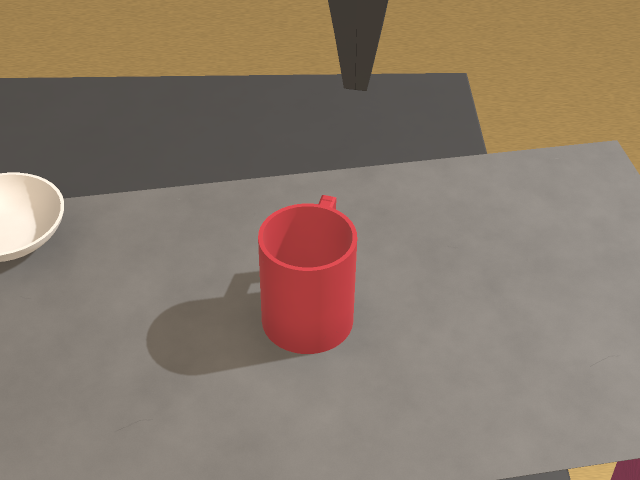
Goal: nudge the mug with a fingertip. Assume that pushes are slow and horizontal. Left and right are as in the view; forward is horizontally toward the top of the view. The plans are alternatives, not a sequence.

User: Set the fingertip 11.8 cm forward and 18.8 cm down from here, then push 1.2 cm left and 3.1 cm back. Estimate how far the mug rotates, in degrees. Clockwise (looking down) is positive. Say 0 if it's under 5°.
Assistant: 0

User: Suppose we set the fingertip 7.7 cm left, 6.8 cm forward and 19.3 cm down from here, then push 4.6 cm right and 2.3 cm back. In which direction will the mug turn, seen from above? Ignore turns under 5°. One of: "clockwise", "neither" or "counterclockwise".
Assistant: counterclockwise
